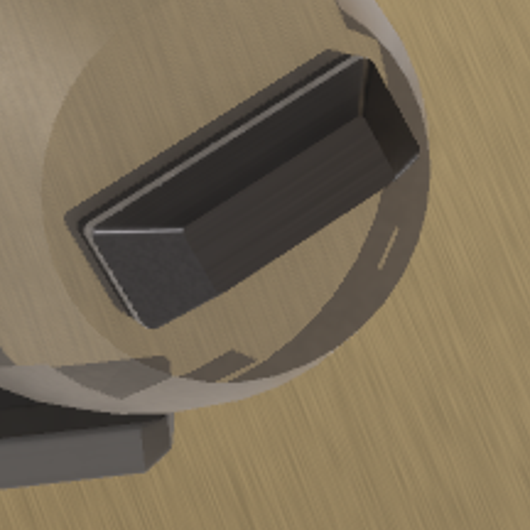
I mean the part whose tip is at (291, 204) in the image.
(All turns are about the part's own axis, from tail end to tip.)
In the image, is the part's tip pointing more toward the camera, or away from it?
toward

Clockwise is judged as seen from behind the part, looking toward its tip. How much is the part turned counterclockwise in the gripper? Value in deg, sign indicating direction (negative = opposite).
-24

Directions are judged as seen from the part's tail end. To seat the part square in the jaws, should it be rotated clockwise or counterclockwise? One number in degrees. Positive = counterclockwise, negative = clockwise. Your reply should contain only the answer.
+24
